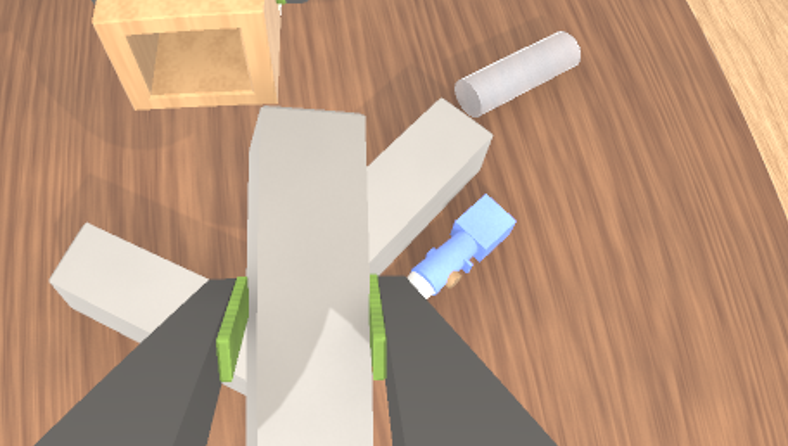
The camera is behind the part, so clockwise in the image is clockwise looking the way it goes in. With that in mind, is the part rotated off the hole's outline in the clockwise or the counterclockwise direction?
It's rotated off in the clockwise direction.

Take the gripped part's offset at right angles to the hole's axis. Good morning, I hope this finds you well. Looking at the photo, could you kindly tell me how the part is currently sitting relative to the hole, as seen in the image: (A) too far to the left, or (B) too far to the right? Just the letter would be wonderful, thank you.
B

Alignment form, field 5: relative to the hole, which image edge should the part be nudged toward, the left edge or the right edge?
Left edge

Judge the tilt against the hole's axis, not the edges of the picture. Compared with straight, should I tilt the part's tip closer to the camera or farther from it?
Farther from the camera.

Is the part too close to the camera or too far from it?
Too far

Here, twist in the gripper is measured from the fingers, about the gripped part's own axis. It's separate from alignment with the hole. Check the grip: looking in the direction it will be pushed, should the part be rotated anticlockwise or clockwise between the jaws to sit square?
It should be rotated anticlockwise between the jaws.
